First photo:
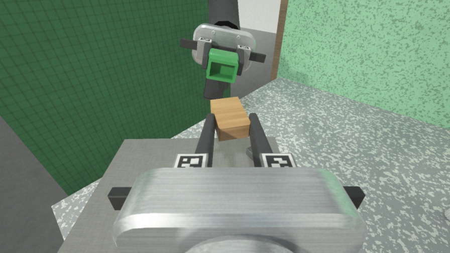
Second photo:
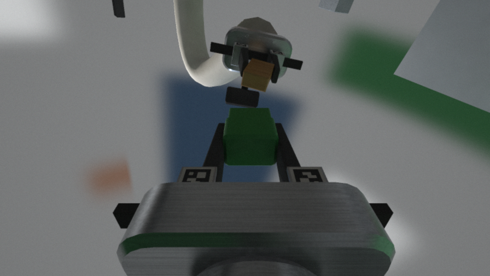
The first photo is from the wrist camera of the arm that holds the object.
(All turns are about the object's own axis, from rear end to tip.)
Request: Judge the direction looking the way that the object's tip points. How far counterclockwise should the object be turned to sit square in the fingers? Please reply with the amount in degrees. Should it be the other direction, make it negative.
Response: 1
